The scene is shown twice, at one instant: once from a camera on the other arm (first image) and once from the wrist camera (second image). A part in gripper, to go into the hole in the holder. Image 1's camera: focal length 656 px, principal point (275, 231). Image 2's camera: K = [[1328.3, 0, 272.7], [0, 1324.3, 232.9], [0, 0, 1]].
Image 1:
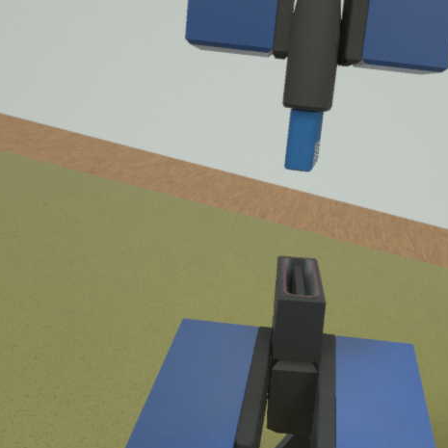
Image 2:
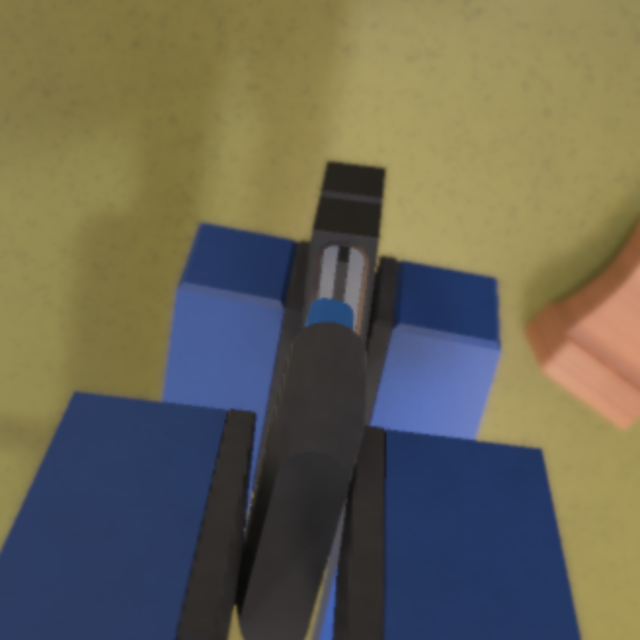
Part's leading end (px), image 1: (302, 164)
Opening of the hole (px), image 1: (299, 275)
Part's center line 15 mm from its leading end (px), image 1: (313, 71)
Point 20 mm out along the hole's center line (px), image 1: (310, 157)
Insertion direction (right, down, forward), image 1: [-0.08, 0.97, 0.24]
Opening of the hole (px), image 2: (333, 329)
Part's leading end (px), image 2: (311, 389)
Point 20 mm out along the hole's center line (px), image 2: (319, 425)
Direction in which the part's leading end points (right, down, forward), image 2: [0.08, -0.37, 0.93]
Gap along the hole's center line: 18 mm
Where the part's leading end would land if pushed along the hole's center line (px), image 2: (326, 305)
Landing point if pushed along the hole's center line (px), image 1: (292, 269)
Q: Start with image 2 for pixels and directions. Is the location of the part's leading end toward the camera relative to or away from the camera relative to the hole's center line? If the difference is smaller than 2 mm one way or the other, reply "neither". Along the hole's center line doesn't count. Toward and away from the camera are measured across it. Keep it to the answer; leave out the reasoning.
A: Toward
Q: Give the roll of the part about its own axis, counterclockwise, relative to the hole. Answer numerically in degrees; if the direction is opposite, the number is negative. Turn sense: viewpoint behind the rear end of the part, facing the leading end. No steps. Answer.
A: -7
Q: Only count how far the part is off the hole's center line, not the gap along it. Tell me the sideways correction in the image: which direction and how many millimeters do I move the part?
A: Right, 1 mm
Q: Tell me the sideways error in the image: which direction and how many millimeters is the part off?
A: Left, 1 mm
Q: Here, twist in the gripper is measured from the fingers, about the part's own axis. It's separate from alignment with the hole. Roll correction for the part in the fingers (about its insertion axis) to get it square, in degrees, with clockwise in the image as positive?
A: -7°
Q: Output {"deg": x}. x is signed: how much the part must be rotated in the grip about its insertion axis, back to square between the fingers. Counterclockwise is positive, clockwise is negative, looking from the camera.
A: {"deg": 7}
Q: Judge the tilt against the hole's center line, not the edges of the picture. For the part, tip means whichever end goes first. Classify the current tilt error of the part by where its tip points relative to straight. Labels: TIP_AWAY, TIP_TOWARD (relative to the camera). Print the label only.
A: TIP_AWAY
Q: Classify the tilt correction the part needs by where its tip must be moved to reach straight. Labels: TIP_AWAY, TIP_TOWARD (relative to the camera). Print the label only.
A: TIP_TOWARD
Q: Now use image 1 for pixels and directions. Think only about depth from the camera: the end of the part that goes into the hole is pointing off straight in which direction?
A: Toward the camera
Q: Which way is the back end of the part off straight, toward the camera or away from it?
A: Away from the camera, by 2°.
